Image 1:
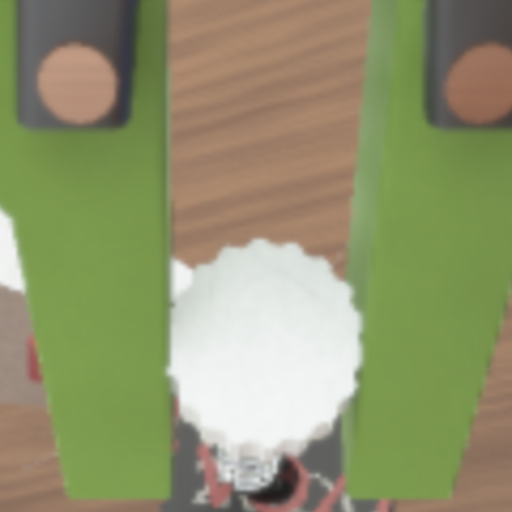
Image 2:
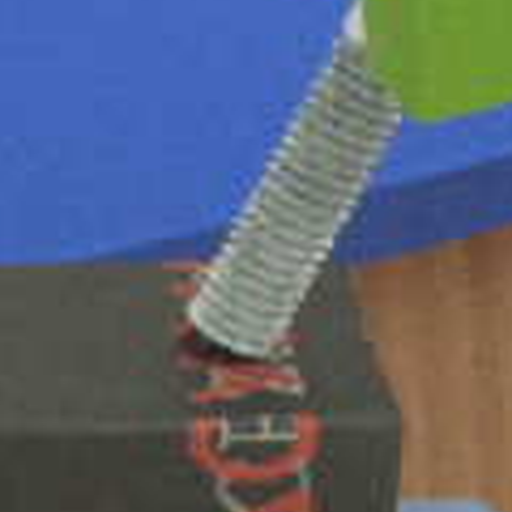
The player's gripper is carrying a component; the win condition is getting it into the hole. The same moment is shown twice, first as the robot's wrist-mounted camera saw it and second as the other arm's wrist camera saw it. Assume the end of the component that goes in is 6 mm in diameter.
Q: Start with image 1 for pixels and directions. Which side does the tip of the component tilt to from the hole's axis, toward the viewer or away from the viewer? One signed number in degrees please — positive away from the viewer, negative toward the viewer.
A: 26

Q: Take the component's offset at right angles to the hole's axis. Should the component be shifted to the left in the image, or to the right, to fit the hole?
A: It should be shifted to the right.

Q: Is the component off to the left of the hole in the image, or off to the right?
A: It's off to the left.

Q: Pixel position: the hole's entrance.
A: [267, 477]

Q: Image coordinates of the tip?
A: [247, 460]

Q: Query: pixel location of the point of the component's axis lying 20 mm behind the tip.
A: [255, 408]

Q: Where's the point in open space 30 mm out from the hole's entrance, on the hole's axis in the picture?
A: [291, 235]

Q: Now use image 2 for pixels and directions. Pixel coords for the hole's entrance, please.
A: [225, 343]

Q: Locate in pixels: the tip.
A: [228, 330]

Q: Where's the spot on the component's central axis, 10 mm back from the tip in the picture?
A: [306, 192]

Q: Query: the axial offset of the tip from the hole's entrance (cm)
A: 0.2 cm

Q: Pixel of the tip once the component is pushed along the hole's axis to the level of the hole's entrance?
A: [227, 359]

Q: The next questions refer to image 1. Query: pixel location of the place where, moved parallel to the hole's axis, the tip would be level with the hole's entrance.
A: [246, 473]

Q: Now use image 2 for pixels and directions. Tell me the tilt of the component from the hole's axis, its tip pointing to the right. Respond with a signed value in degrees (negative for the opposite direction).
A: -26

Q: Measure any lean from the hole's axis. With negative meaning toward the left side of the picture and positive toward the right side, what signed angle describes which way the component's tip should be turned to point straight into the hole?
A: +26°
